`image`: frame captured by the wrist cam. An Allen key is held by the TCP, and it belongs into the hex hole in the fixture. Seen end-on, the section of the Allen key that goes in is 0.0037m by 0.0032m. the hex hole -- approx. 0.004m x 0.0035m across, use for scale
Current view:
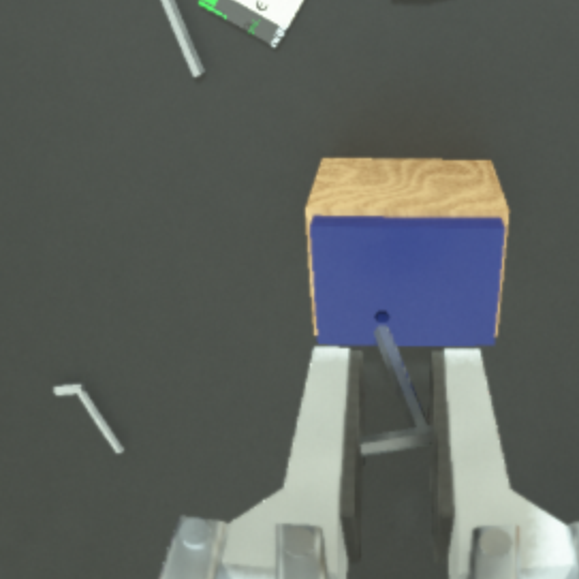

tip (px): (381,331)
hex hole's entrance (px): (382,317)
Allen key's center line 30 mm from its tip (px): (418,424)
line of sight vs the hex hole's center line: 35°
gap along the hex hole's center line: 11.0 mm
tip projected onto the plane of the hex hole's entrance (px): (382,303)
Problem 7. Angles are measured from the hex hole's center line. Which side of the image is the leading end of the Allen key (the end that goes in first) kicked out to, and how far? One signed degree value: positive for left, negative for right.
14°
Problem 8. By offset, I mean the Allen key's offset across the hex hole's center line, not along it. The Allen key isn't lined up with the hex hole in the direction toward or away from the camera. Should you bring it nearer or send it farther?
Farther
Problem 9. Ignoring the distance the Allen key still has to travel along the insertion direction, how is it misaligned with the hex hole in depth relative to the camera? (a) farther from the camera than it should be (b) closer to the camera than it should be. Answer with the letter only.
b
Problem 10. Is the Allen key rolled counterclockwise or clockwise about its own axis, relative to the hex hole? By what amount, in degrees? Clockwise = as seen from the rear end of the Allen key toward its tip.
Can't tell exactly from this view: somewhere between 7° clockwise and 33° counterclockwise. I'd look again from closer, or from another side.
